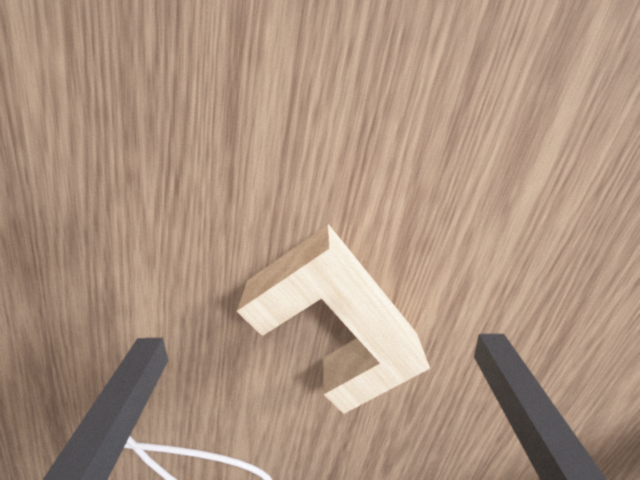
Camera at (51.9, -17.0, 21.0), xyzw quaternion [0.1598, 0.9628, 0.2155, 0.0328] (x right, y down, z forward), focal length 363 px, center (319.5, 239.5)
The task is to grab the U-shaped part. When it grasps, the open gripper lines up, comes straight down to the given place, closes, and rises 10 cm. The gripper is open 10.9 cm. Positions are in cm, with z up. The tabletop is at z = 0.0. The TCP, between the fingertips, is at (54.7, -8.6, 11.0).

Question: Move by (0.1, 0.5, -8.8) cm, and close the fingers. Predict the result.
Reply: It slips out as the fingers close.

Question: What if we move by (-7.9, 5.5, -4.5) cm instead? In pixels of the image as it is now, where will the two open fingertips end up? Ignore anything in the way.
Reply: (397, 326) and (616, 324)

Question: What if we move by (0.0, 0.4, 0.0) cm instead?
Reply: (171, 356) and (477, 353)
